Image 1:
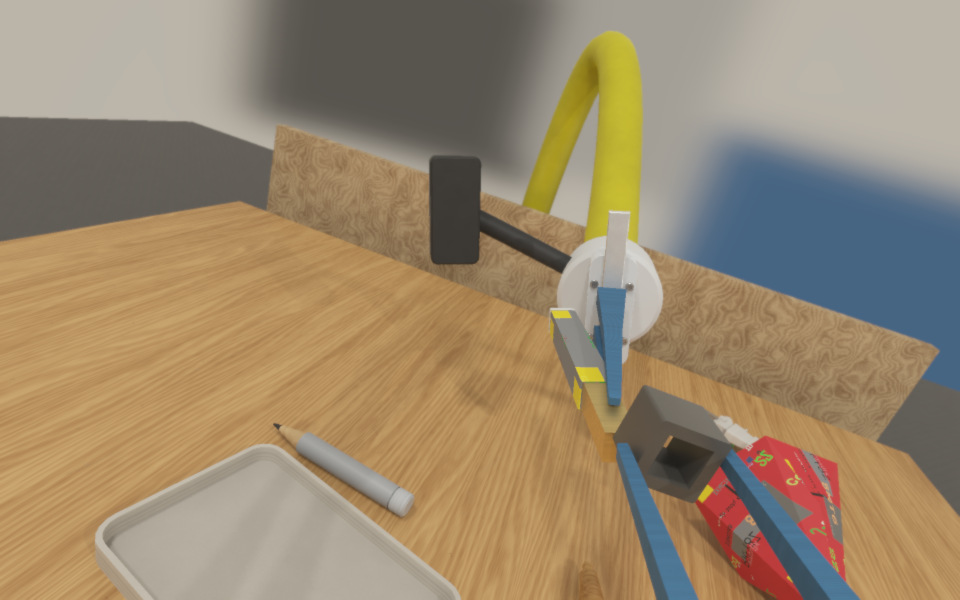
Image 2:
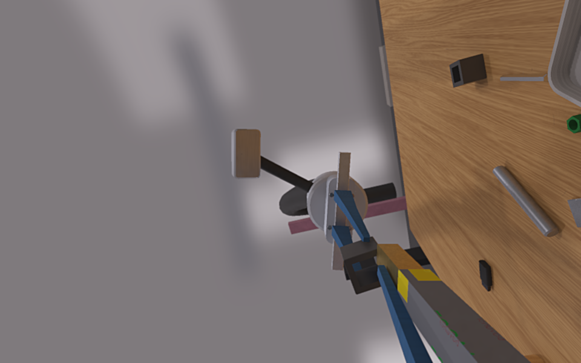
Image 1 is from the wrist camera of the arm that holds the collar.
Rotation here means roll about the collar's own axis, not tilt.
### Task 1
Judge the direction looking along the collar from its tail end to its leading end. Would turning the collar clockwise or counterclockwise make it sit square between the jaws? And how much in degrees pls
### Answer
Counterclockwise, 23.2°
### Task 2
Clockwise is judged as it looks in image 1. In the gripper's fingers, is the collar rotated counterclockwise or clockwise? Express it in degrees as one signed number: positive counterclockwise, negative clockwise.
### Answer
-23.2
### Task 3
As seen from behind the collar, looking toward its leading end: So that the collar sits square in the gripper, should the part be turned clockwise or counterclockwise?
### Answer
Counterclockwise
